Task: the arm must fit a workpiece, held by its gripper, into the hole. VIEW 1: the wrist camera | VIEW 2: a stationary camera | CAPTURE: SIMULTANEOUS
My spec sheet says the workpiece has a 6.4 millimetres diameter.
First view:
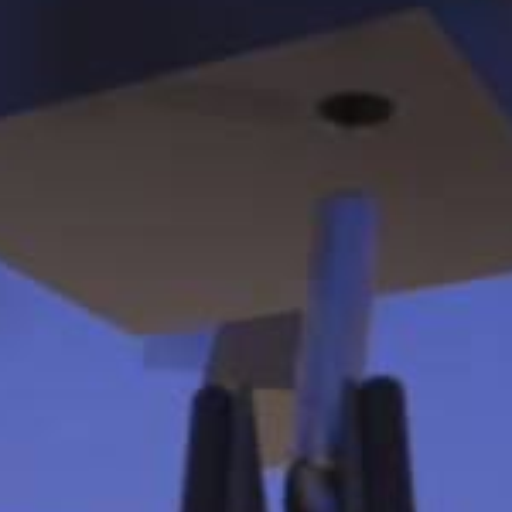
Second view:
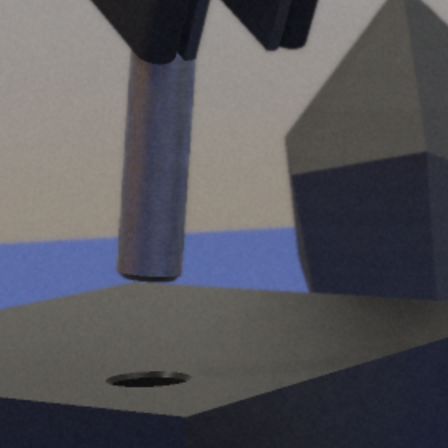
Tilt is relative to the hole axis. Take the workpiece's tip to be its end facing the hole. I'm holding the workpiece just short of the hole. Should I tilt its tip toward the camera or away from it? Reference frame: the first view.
Toward the camera.

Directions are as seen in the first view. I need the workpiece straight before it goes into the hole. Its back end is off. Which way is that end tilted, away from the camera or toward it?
Toward the camera.

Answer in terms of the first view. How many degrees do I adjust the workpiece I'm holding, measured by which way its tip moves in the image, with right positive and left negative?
-4.9°

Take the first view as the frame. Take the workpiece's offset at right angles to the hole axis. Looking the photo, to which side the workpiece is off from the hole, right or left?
Left
